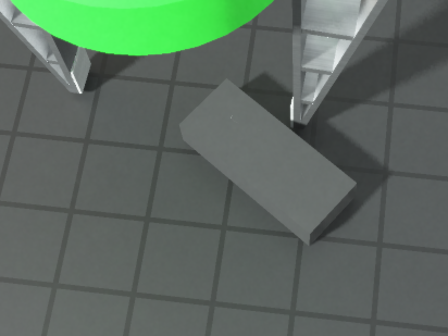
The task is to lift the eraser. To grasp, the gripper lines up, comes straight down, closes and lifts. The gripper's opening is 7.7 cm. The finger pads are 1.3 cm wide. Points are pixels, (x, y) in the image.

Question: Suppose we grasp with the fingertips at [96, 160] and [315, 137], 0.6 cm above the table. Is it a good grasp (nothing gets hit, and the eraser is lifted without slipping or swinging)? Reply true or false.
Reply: true
